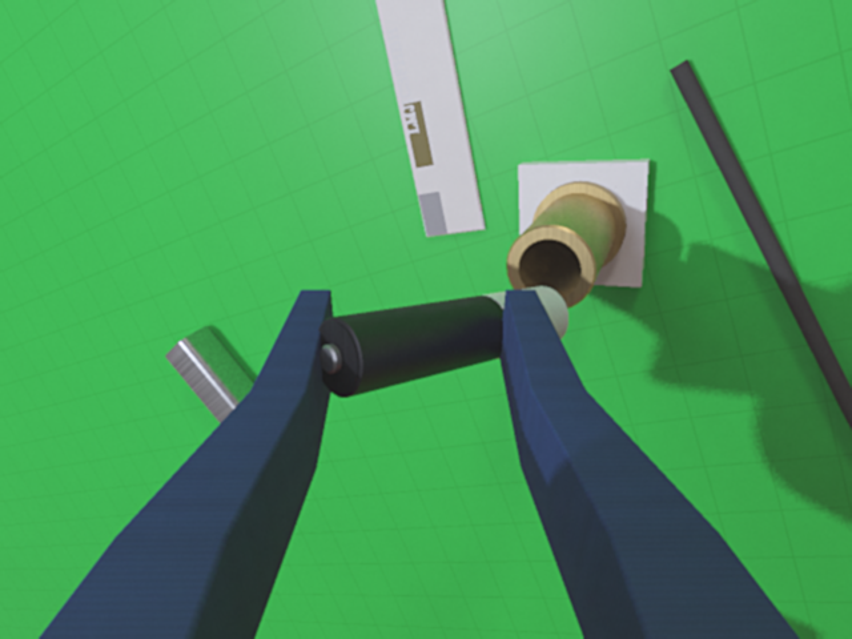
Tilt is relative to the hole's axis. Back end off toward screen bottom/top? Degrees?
Toward screen top, 9°
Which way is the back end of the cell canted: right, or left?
It's canted left.
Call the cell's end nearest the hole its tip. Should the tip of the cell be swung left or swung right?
It should be swung left.
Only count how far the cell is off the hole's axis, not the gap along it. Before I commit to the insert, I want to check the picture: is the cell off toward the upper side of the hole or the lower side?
It's off toward the lower side in the picture.
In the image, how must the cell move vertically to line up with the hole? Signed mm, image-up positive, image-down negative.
+5.1 mm
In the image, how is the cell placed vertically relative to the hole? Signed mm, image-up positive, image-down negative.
-5.1 mm
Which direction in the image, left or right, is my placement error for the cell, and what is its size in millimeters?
Right, 1.7 mm
